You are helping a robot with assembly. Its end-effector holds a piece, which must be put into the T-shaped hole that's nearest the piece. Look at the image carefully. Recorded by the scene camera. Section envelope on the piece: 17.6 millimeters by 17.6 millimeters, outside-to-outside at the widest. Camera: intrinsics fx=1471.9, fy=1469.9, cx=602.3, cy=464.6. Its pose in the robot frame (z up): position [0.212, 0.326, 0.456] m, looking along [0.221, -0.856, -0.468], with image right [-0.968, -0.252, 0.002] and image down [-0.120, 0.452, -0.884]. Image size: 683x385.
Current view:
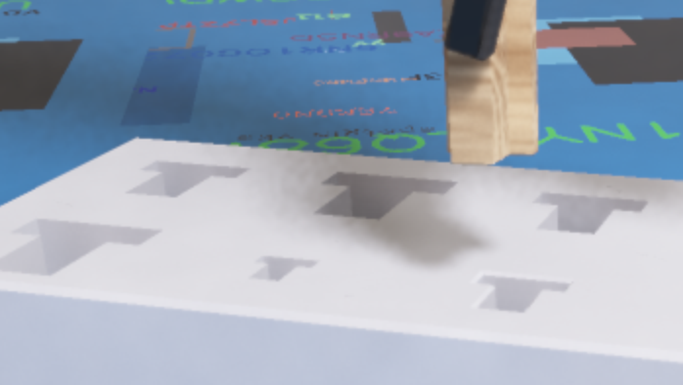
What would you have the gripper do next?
Swing the piece's upper end 7.1° toward the viewer, pivoting on its tip. Twist it 3.2° clockwise, as seen from its upper end. Move the piece 4.9 mm to the right and 1.8 mm toward the viewer. Then slide it straight in.

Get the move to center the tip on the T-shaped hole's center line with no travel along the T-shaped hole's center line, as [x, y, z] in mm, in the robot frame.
[-5.2, 0.2, 0.0]

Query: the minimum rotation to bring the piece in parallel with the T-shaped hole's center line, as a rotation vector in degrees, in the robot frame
[-7, -2, 0]

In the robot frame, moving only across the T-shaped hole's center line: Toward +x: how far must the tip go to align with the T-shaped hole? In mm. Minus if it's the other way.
-5.2

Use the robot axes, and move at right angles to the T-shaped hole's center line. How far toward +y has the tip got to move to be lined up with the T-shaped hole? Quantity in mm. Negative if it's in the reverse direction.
0.2

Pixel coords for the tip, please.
(484, 158)

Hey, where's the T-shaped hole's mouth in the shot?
(512, 291)

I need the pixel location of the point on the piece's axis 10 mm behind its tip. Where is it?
(482, 106)

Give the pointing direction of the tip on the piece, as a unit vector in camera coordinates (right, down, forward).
[0.00, 0.93, 0.36]

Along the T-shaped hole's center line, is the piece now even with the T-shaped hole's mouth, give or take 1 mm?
No

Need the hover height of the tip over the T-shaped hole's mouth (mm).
27.5

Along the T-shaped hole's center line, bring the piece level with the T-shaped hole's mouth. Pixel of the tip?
(489, 289)

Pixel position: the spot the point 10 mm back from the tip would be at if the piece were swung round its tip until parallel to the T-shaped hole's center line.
(482, 107)
